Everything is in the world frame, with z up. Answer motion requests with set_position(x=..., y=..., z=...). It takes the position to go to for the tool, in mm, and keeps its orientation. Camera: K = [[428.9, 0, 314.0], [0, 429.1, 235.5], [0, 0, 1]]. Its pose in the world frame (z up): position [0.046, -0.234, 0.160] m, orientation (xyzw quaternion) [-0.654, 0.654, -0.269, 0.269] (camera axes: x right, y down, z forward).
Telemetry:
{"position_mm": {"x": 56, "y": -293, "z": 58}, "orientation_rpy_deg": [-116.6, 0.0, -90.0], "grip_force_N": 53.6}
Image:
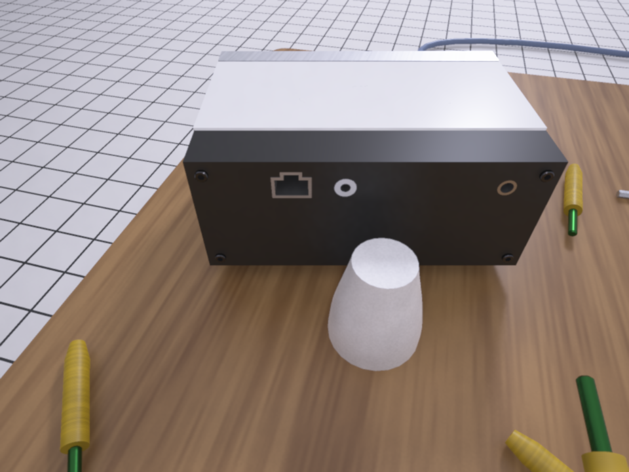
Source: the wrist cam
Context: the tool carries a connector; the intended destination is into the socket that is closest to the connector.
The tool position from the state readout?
{"x": 56, "y": -293, "z": 58}
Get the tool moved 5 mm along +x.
set_position(x=61, y=-293, z=58)
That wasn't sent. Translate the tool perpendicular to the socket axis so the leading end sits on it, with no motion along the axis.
set_position(x=56, y=-296, z=60)
